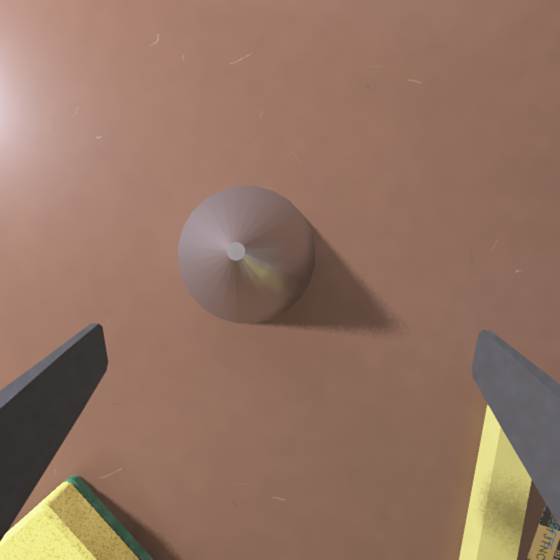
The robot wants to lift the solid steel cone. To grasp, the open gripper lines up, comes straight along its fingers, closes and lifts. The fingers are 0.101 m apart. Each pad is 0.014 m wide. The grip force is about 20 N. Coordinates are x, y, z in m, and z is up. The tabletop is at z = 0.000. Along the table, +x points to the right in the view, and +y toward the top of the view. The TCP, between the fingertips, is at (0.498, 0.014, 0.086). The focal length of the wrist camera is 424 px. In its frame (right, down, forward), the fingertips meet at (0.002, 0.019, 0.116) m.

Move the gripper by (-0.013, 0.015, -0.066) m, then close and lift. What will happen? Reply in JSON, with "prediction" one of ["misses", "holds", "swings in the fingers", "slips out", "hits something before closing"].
{"prediction": "slips out"}
